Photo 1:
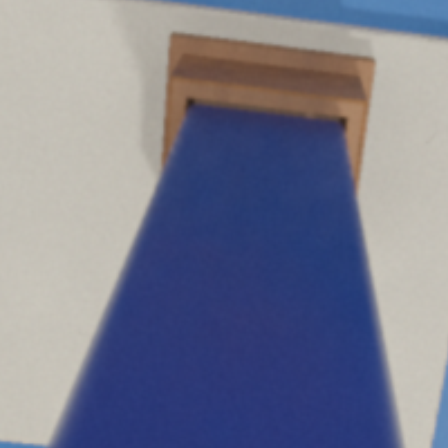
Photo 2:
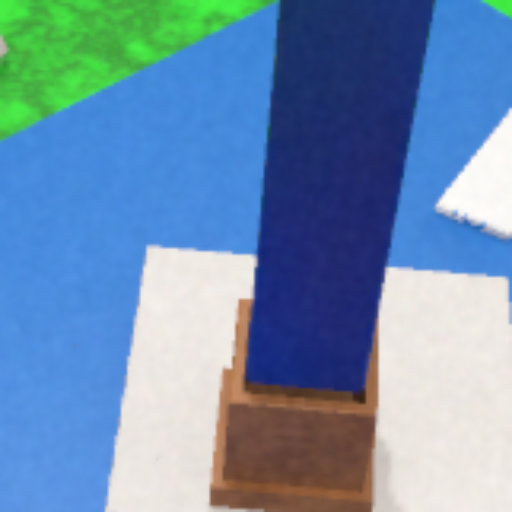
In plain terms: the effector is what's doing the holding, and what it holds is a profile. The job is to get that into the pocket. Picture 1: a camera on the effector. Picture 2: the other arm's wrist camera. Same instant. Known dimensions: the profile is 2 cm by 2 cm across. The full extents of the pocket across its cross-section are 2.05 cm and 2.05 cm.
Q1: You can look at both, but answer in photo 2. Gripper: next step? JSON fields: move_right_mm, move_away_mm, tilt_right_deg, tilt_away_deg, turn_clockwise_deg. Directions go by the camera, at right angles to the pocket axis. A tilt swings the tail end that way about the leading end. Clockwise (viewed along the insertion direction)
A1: {"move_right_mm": 0.0, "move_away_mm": 0.0, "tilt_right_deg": 0, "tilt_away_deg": 0, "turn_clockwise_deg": 0}
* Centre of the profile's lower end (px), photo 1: [258, 193]
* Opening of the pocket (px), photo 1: [259, 189]
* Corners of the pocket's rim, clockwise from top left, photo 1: [185, 97], [348, 117], [327, 275], [174, 257]
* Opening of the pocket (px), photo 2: [306, 353]
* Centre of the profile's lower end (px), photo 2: [307, 344]
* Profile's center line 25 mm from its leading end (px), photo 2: [321, 234]
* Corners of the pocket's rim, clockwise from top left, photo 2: [250, 306], [366, 316], [365, 403], [242, 392]
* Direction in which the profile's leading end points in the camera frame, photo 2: [-0.05, 0.65, 0.76]
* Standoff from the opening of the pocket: 2 mm
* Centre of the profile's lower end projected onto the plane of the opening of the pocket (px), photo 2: [306, 353]
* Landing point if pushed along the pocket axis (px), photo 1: [259, 189]
